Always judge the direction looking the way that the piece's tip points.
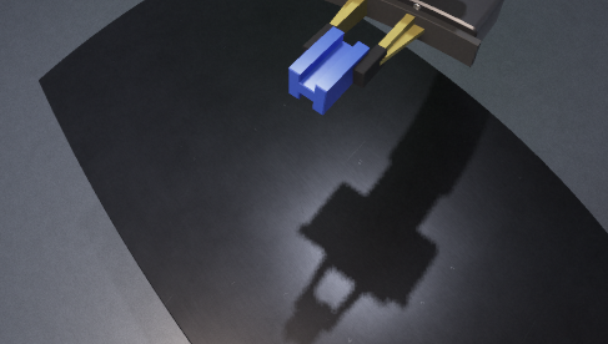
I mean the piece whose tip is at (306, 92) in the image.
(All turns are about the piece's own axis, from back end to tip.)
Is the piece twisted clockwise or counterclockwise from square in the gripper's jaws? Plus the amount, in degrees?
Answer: 10 deg counterclockwise
